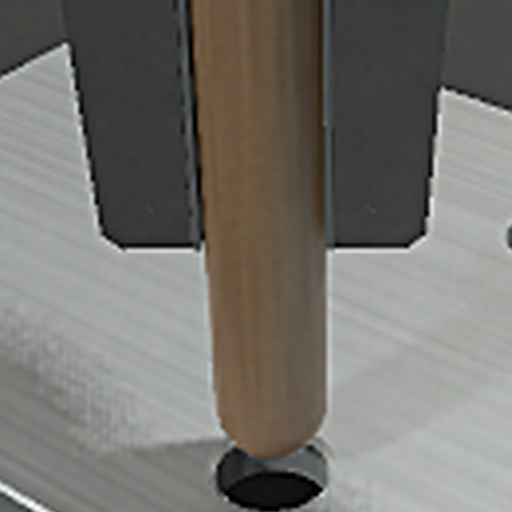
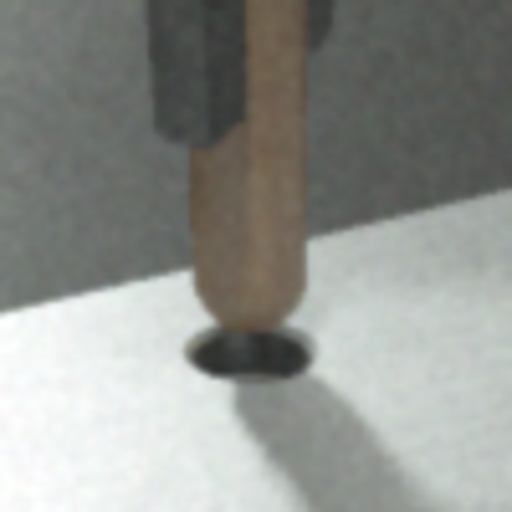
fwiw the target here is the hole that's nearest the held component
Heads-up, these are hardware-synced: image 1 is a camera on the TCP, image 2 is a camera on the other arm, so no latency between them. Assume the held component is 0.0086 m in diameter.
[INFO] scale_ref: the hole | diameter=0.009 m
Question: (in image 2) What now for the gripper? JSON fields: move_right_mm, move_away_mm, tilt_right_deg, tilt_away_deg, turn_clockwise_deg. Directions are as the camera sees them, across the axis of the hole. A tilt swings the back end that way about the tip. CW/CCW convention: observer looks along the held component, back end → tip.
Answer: {"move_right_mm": 0.0, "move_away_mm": 0.2, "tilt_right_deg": 0, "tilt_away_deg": 0, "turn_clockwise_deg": 0}
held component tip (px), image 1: (272, 444)
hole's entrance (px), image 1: (272, 467)
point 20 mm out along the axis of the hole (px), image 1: (262, 254)
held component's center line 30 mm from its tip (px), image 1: (259, 100)
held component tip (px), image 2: (250, 325)
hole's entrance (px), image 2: (251, 351)
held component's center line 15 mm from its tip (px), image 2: (247, 146)
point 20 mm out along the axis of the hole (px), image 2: (246, 112)
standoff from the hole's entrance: 2.3 mm
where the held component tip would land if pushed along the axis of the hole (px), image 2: (251, 352)
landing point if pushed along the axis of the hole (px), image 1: (273, 466)
